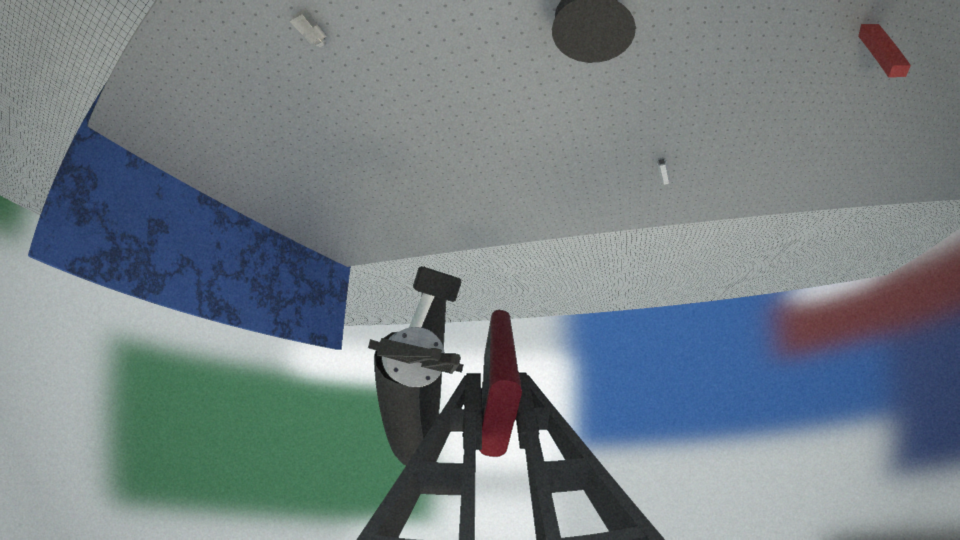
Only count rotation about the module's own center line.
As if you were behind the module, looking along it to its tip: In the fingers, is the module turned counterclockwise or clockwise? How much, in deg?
clockwise, 9°

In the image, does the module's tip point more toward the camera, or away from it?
away
